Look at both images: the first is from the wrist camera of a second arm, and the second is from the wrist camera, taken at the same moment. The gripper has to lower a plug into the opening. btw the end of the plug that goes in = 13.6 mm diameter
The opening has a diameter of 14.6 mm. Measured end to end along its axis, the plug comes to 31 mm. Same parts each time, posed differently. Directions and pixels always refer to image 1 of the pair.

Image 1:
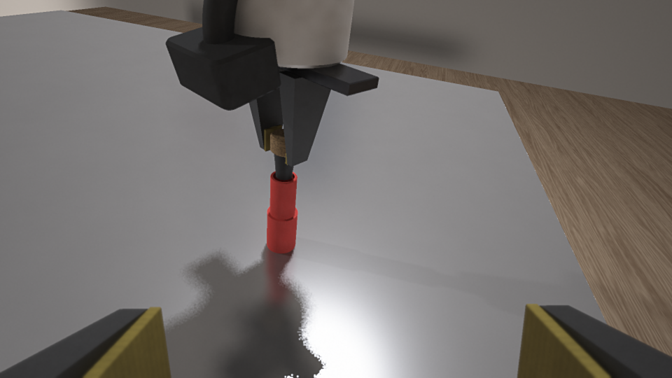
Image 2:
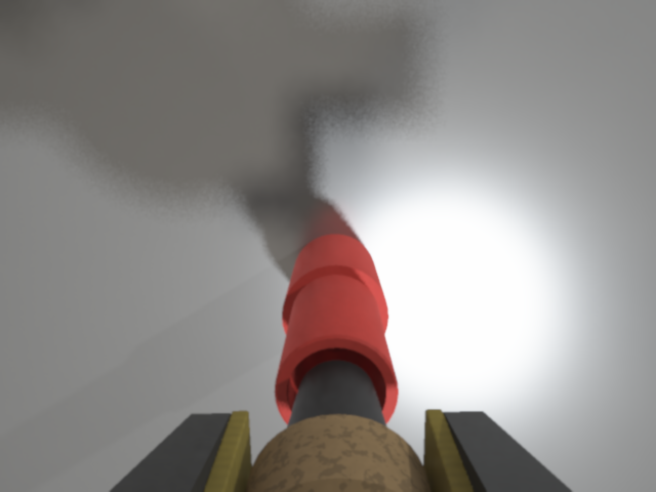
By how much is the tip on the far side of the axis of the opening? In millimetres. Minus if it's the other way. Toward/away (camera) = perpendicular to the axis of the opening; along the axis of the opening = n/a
0

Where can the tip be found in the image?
(283, 175)

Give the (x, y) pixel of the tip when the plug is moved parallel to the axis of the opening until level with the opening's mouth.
(283, 176)

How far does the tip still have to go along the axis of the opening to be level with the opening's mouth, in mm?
0 mm

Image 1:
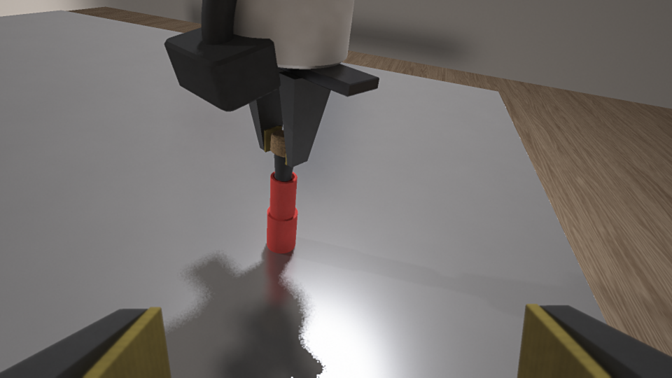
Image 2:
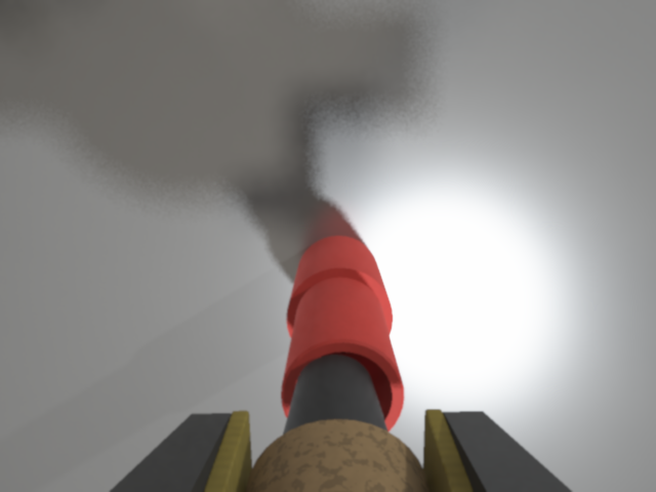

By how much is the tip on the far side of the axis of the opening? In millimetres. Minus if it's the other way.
-2

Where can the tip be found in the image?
(283, 177)

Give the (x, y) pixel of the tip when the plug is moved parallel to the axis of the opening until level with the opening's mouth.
(283, 177)

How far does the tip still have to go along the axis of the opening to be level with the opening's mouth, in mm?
0 mm

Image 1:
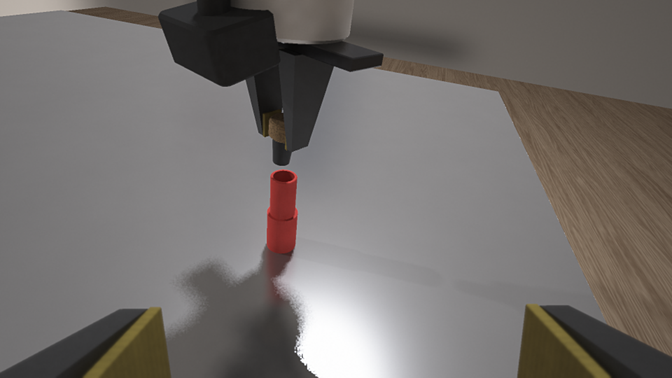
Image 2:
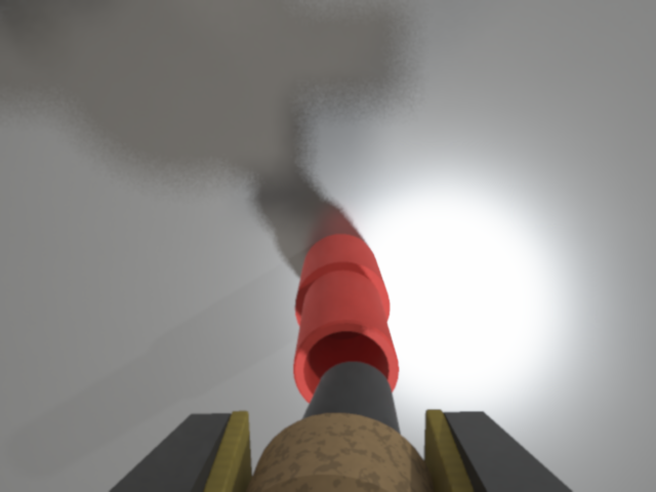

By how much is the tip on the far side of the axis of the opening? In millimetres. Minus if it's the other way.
-1

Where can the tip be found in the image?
(281, 161)

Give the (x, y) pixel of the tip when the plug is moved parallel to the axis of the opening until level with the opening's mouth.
(280, 176)

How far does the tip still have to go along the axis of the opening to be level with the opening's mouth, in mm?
12 mm

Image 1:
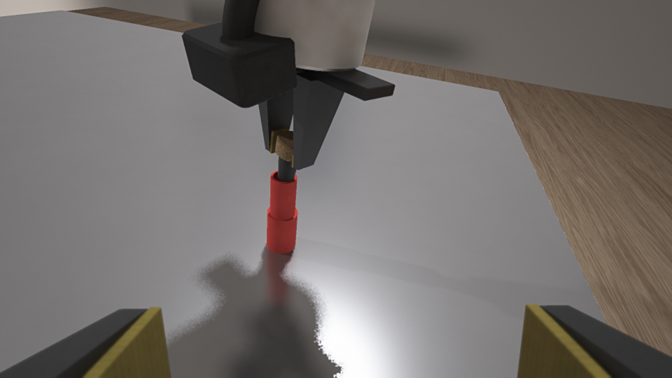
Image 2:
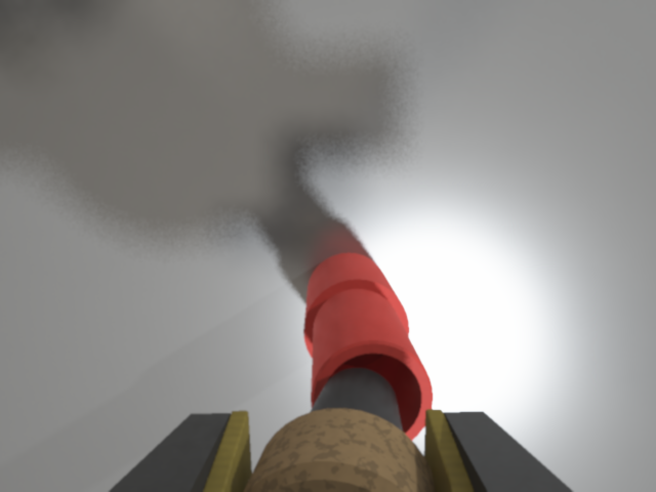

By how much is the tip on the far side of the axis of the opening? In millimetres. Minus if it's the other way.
-2

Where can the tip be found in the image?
(286, 176)

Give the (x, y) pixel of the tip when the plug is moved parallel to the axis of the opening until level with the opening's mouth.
(286, 177)

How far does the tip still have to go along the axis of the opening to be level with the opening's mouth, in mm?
1 mm
